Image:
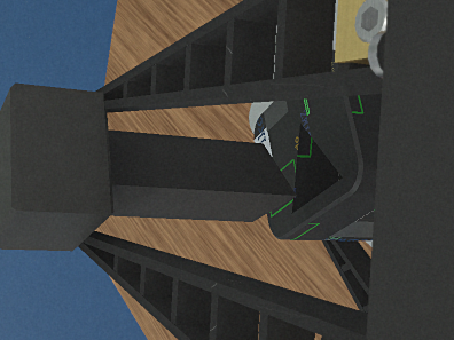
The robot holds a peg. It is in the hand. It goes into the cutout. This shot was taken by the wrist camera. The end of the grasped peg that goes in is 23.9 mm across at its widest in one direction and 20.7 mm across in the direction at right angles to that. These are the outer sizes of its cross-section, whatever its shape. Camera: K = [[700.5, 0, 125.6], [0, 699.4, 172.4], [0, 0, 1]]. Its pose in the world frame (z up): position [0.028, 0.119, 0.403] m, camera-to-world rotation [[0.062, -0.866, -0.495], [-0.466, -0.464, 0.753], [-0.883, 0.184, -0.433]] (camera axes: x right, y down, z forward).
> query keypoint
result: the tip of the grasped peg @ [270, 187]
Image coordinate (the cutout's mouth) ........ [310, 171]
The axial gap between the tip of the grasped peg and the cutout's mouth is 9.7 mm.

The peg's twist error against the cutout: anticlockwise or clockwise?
The twist error is clockwise.
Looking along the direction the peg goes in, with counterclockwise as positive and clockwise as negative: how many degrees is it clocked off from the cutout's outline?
-2°
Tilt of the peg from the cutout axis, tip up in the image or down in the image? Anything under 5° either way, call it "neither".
neither
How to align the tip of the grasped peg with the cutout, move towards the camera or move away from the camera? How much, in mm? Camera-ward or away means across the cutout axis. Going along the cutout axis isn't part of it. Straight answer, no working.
5.4 mm towards
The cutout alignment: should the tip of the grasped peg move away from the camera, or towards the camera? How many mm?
5.4 mm towards
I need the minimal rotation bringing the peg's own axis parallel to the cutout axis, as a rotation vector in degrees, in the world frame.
[-2, -3, 1]
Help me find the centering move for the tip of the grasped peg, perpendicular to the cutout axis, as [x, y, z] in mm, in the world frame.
[6.9, -2.5, -0.3]
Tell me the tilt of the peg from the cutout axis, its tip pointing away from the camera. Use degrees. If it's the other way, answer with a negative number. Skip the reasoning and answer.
+3
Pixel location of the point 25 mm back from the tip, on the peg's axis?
[192, 182]
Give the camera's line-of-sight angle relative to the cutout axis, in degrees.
58
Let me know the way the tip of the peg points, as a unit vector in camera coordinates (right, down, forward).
[0.93, 0.06, 0.35]
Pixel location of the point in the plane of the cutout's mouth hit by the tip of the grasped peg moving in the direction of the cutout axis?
[299, 188]
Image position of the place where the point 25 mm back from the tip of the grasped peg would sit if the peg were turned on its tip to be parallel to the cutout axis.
[190, 184]
